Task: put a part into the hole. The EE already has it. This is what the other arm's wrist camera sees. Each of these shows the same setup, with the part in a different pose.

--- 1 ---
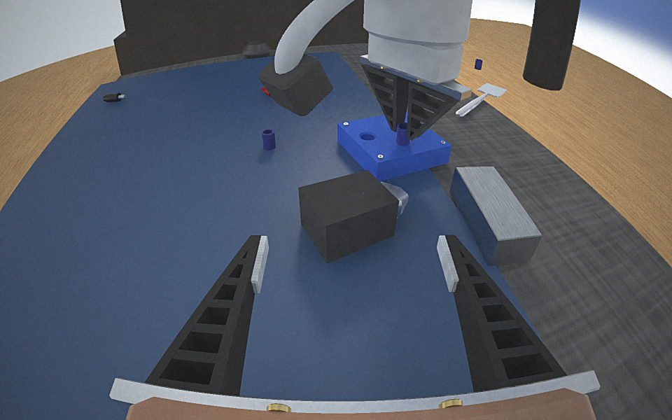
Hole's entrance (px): (367, 136)

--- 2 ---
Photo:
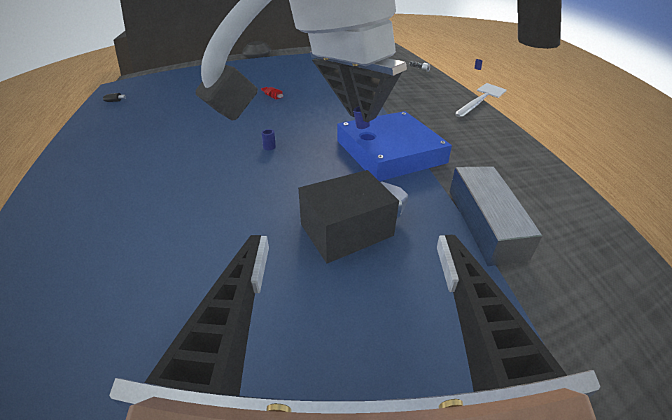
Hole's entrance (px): (367, 136)
